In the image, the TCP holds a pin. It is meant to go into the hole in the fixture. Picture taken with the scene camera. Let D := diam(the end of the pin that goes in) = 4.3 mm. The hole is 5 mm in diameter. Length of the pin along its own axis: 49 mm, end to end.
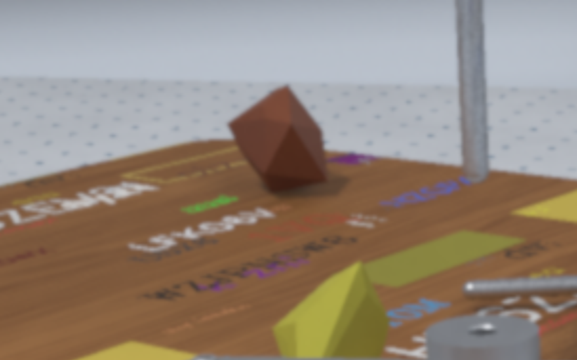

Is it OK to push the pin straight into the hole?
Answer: Yes. It's lined up and straight, so guide it straight in.
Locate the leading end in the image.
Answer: (476, 183)
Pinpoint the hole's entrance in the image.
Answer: (482, 330)
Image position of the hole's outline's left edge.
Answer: (467, 331)
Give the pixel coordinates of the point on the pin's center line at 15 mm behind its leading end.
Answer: (472, 89)
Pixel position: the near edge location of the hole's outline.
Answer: (482, 334)
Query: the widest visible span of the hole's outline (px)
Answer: 30
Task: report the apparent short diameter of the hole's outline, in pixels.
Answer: 9
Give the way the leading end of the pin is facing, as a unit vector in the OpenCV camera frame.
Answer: [0.02, 0.95, 0.30]
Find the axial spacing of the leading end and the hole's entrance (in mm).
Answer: 24.5
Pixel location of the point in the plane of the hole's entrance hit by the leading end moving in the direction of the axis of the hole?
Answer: (482, 330)
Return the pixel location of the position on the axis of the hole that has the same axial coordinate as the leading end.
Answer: (476, 183)
